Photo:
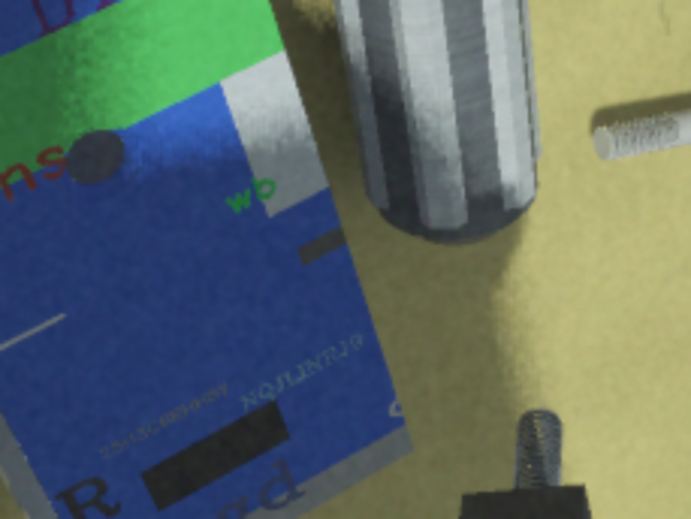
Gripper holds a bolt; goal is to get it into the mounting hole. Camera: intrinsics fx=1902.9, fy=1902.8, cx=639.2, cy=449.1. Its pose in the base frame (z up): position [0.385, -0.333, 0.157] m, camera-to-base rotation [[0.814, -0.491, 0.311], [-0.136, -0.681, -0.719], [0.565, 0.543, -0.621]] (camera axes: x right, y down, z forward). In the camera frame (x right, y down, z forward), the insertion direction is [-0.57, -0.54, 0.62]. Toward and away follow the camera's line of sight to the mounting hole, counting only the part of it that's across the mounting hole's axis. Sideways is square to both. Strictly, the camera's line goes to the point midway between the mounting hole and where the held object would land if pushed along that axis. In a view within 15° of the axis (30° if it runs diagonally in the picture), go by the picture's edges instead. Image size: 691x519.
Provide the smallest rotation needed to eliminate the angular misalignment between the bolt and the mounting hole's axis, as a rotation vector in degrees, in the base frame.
[1, 35, 0]

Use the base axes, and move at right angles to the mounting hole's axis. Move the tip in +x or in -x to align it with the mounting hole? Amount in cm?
2.2 cm -x

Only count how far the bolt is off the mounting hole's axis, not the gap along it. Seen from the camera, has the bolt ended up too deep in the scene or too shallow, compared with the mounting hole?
Too deep

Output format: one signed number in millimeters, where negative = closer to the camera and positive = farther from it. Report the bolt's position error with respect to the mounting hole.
33

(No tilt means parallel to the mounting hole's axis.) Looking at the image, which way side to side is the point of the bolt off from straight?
Right

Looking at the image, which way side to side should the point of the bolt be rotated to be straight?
Left

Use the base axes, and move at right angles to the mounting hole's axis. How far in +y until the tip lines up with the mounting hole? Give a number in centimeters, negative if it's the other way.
2.7

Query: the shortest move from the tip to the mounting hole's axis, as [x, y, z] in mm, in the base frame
[-21.6, 27.0, 0.0]
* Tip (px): [540, 423]
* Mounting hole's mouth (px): [101, 163]
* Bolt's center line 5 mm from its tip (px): [538, 464]
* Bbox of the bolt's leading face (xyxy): [517, 406, 563, 439]
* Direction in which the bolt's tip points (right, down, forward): [0.00, -0.71, 0.71]
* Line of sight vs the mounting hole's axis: 34.7°
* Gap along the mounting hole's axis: 2.4 cm
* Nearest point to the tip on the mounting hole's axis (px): [229, 311]
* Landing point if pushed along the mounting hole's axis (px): [405, 287]
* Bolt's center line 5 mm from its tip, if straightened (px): [571, 454]
